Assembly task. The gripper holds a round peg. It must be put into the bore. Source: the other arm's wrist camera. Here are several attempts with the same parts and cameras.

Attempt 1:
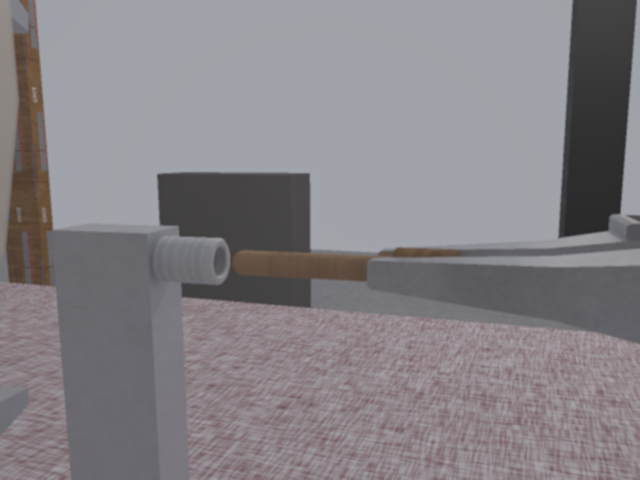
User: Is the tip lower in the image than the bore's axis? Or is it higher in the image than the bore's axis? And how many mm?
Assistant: 0.0 mm

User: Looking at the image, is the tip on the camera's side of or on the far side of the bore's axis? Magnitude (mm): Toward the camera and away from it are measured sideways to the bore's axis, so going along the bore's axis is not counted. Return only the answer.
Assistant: 0.0 mm

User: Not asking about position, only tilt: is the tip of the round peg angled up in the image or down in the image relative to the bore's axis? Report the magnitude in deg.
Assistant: 0°

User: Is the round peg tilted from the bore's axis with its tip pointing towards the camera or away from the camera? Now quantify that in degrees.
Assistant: 0°
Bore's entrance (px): (221, 261)

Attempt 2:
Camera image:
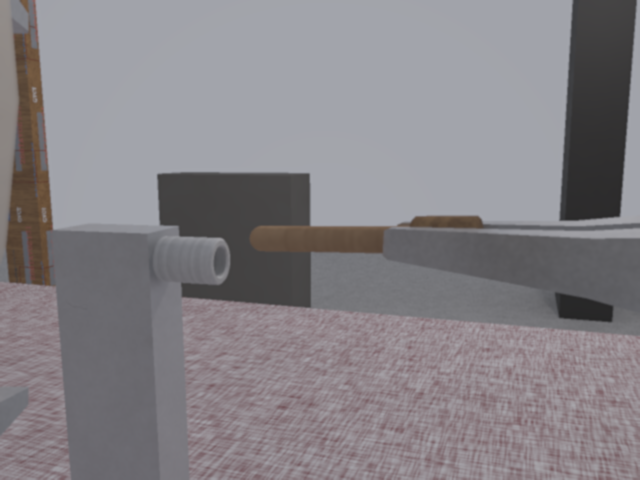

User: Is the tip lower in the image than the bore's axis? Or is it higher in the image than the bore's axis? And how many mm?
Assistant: 4.9 mm higher

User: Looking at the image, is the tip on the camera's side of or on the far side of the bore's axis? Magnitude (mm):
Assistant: 1.3 mm to the camera's side

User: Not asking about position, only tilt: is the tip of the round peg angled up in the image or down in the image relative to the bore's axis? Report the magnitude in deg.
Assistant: 1° down

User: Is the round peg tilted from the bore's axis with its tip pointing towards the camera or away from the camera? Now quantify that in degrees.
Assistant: 7° away
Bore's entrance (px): (221, 261)

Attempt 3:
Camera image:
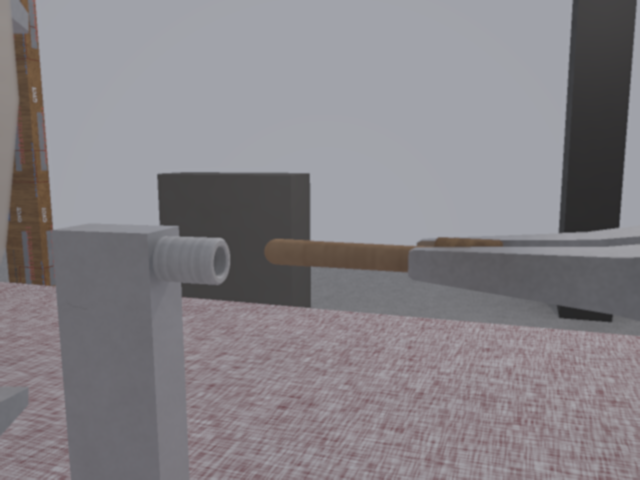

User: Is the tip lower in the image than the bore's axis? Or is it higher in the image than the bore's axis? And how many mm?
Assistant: 2.5 mm higher

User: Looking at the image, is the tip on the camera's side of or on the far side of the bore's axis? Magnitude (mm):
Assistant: 2.0 mm to the camera's side

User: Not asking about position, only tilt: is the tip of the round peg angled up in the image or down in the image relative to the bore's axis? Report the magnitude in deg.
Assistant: 1° up

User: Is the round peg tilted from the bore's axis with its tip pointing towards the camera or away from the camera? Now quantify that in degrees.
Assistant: 0°
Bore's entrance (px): (221, 261)

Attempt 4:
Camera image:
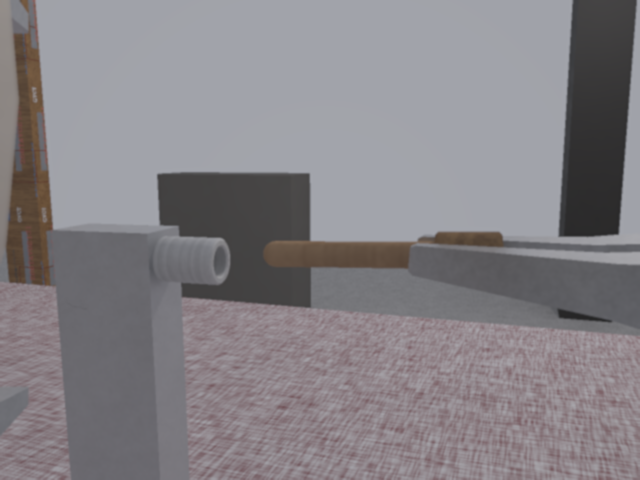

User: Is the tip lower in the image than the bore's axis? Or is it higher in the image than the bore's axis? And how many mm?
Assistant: 1.9 mm higher

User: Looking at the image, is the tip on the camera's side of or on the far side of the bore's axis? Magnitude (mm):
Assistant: 2.8 mm to the camera's side

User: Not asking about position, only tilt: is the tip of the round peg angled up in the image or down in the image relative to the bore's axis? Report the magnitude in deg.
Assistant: 2° down

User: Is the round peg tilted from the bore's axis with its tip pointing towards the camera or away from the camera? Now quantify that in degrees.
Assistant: 2° towards
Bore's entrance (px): (221, 261)

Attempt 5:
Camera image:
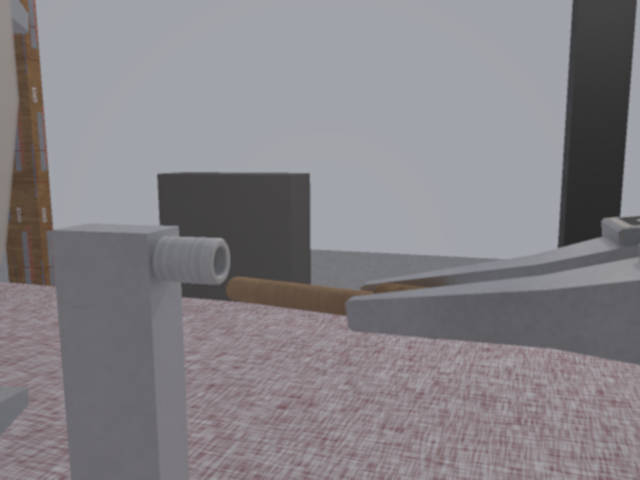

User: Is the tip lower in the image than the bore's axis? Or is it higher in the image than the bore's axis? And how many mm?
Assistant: 5.2 mm lower

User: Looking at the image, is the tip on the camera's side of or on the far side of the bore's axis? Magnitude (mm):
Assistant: 0.5 mm to the far side

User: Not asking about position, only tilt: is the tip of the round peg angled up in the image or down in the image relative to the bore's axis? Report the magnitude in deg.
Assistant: 3° up

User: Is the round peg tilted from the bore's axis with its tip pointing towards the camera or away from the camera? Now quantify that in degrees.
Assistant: 11° away
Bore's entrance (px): (221, 261)

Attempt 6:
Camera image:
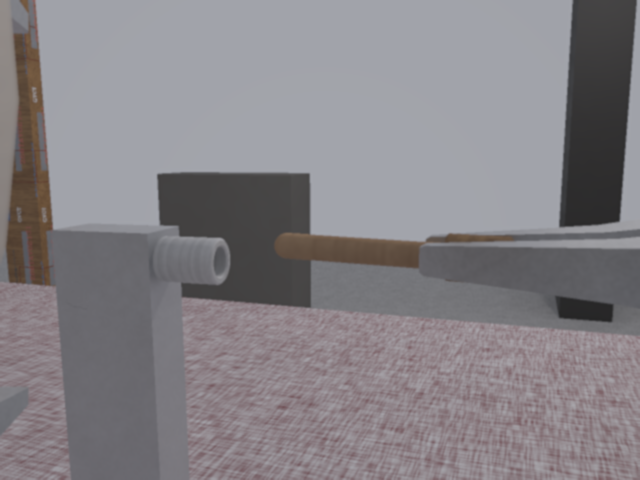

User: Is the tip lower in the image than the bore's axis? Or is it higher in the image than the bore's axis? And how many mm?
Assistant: 3.8 mm higher

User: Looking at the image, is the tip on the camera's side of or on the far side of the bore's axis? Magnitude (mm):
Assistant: 1.5 mm to the camera's side

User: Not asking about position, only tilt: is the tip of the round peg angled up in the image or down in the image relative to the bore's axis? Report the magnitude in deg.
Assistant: 2° up

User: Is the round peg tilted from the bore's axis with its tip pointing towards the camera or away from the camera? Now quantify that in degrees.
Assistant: 1° away
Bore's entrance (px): (221, 261)

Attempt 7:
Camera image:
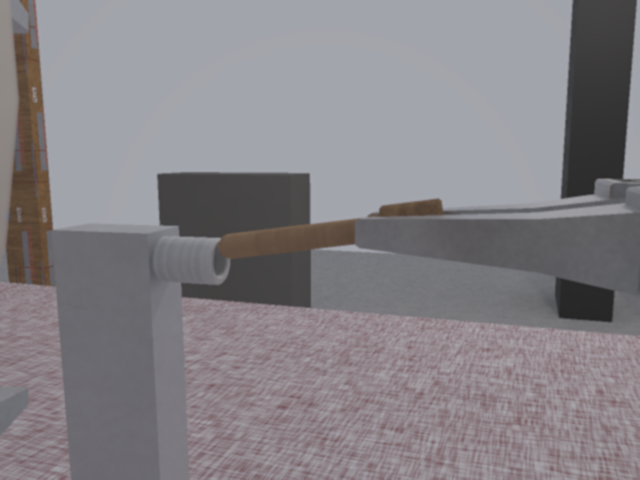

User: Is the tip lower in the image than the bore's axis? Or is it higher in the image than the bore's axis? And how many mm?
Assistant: 2.8 mm higher

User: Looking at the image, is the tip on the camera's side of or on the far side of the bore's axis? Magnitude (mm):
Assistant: 2.0 mm to the camera's side

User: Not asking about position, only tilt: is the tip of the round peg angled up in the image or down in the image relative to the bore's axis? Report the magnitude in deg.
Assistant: 9° down

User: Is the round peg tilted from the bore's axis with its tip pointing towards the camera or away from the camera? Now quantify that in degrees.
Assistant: 4° towards
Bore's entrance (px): (221, 261)

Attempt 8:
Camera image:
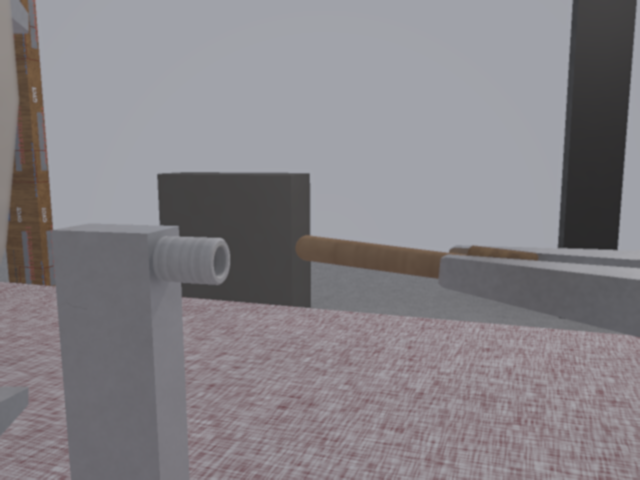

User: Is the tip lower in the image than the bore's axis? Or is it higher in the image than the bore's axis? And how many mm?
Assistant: 3.6 mm higher

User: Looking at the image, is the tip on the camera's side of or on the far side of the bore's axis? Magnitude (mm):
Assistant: 0.5 mm to the camera's side

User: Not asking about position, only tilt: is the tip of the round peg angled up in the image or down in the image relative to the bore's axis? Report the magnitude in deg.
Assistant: 5° up

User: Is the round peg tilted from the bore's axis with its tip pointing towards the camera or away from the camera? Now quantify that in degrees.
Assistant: 3° away
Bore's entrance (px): (221, 261)
